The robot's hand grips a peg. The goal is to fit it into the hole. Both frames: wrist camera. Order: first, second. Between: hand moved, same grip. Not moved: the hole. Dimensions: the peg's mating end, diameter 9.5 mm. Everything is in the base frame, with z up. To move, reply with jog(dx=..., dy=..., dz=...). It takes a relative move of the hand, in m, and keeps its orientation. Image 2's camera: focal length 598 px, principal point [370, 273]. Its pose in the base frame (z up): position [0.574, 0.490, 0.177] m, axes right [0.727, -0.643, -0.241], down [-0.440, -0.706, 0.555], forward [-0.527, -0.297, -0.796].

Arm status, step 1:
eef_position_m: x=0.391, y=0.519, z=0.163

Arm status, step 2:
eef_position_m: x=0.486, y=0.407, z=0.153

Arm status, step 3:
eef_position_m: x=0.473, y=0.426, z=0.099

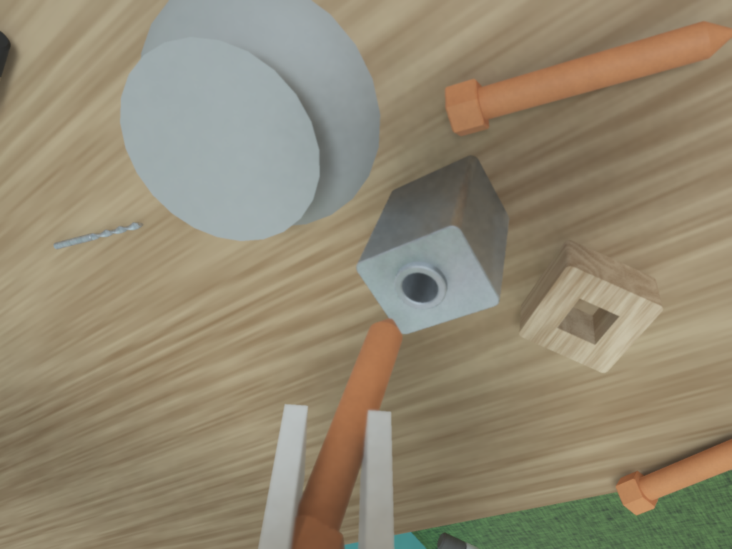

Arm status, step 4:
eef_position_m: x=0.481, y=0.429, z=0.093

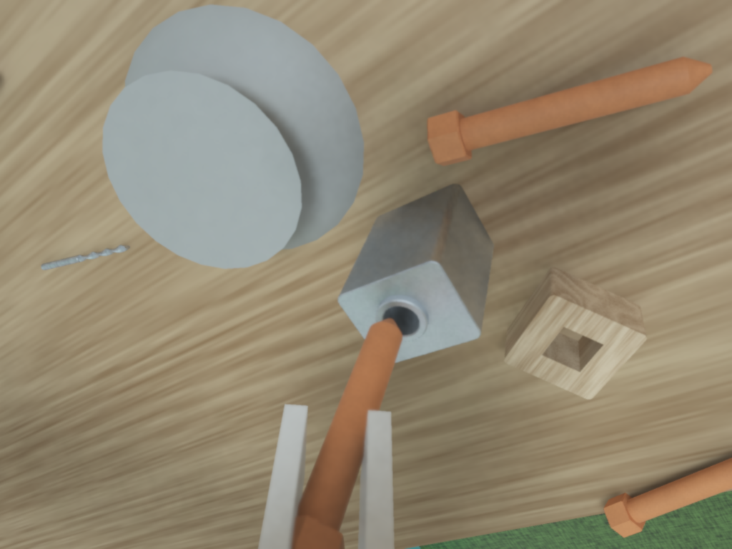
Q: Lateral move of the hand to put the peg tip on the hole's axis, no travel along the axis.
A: jog(dx=0.002, dy=-0.002, dz=0.000)
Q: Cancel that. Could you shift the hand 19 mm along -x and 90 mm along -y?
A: jog(dx=-0.019, dy=-0.090, dz=0.000)
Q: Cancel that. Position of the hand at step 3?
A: x=0.473, y=0.426, z=0.099
